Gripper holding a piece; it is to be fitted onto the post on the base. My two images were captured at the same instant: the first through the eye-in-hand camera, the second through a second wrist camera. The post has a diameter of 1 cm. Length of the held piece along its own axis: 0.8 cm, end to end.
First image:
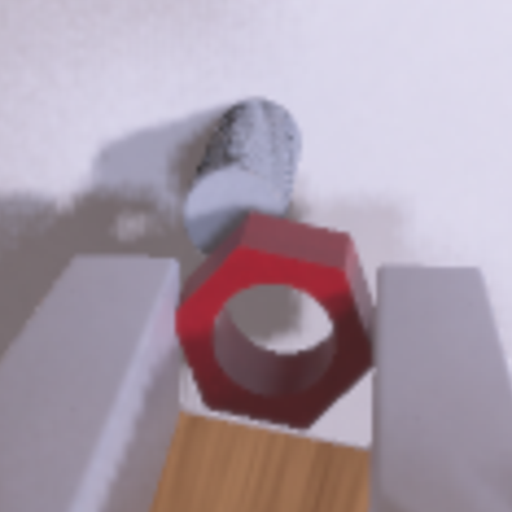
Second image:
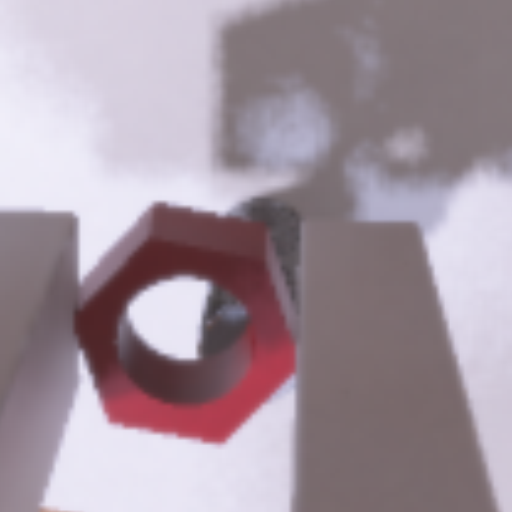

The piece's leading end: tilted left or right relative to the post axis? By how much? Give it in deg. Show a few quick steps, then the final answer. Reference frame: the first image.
Leading end at x=284, y=299
10 mm back along its center line: x=271, y=348
If it were straight, that would be at x=275, y=345
The difference has a component of 3.4 px left
At about 11.59 px/mm, that's 3.4 / 11.59 = 0.3 mm
Its back end leans asin(0.3 / 10) = 2° that way, so its leading end points right
=> right, 2 degrees
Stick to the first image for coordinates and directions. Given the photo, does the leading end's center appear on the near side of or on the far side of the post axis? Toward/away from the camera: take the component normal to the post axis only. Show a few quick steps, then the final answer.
The first image: leading end at x=284, y=299, post at x=233, y=217
The second image: leading end at x=190, y=299, post at x=252, y=355
Let g be the gap along the axis, d the offset away from the first image's camera, and s the offset to the right in the first image
s ≈ 6.5 mm
In the first image it looks 5.8 mm out along the axis: 0.36 g + 0.93 d - 0.06 s = 5.8
In the second image it looks -4.1 mm out along the axis: 0.45 g - 0.88 d - 0.14 s = -4.1
Solving: g = 3.4 mm, d = 5.4 mm
=> far side
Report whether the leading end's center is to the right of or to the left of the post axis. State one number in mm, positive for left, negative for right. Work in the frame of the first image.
-6.5
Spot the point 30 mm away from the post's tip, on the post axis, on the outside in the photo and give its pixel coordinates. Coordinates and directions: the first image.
x=187, y=357
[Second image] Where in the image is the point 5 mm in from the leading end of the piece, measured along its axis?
x=188, y=324
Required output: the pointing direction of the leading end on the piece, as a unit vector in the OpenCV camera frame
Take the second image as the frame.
[-0.03, -0.23, 0.97]
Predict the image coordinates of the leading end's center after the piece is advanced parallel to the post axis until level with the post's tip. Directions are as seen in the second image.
x=193, y=282
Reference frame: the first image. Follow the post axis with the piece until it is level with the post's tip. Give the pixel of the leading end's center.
x=287, y=285
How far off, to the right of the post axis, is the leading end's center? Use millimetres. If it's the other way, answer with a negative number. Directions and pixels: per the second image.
-5.9
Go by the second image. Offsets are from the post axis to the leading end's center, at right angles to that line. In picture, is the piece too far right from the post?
No
